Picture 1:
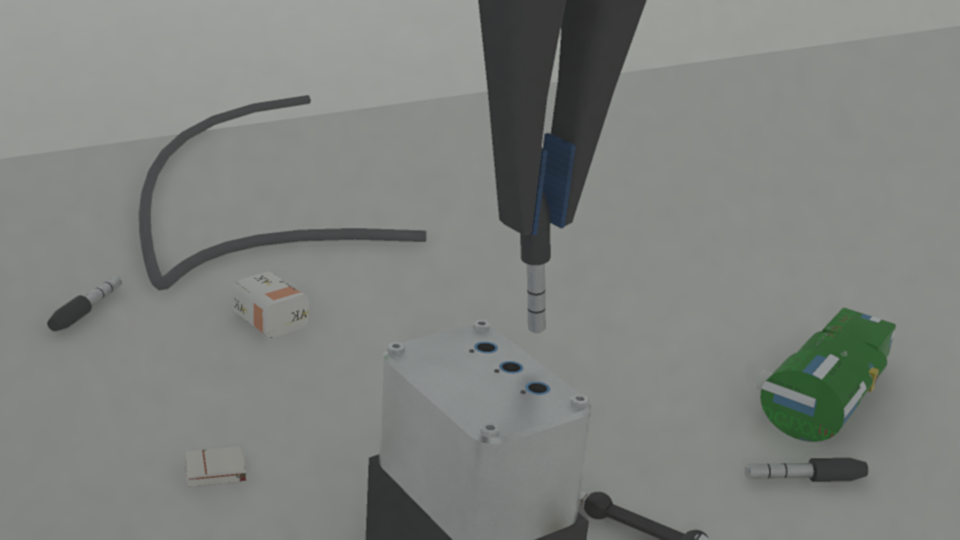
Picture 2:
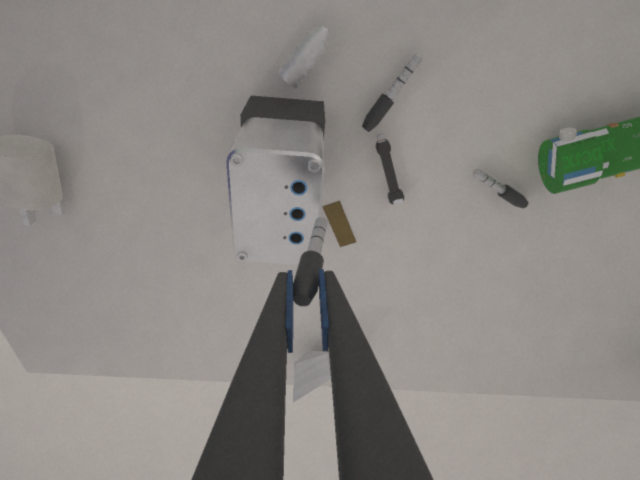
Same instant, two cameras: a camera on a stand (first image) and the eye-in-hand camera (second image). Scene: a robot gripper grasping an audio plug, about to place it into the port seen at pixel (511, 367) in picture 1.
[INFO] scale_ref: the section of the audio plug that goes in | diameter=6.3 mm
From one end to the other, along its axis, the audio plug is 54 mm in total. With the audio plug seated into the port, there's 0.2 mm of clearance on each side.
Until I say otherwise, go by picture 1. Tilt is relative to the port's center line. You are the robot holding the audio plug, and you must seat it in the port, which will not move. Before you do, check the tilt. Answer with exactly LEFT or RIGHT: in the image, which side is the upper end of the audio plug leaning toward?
LEFT
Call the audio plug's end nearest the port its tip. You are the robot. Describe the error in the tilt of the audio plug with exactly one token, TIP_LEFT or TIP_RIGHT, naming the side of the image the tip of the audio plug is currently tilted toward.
TIP_RIGHT
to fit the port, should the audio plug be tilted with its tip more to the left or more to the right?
left
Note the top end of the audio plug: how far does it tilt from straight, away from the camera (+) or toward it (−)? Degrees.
-7°
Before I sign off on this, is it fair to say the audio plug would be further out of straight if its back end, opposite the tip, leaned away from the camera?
No
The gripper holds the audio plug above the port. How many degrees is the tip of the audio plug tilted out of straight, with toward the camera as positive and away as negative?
-7°
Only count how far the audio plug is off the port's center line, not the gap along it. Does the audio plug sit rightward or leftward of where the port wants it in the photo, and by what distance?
Rightward, 7.6 mm
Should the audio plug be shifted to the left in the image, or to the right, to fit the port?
It should be shifted to the left.
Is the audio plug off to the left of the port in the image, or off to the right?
It's off to the right.
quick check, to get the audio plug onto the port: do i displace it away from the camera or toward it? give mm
toward the camera, 10.2 mm
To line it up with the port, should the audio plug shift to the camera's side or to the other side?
the camera's side
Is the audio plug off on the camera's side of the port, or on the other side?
the other side
